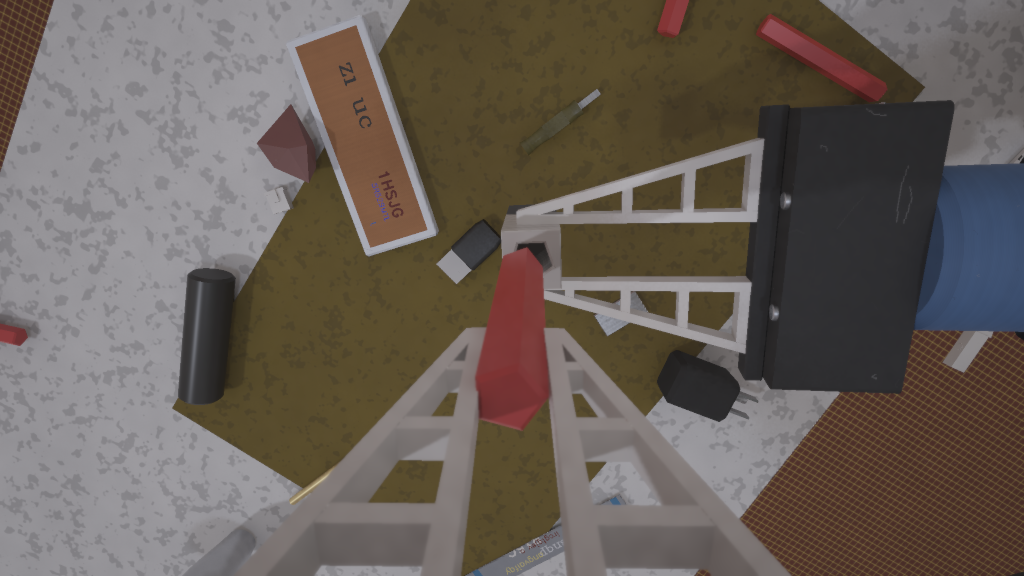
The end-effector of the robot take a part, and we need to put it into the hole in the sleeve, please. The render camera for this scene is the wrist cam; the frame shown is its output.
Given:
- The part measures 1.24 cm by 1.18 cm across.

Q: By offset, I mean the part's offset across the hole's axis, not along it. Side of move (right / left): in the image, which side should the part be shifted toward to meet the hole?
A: Right
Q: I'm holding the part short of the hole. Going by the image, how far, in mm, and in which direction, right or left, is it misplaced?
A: 3.2 mm, left
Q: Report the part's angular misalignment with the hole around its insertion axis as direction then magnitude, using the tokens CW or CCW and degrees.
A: CCW 18
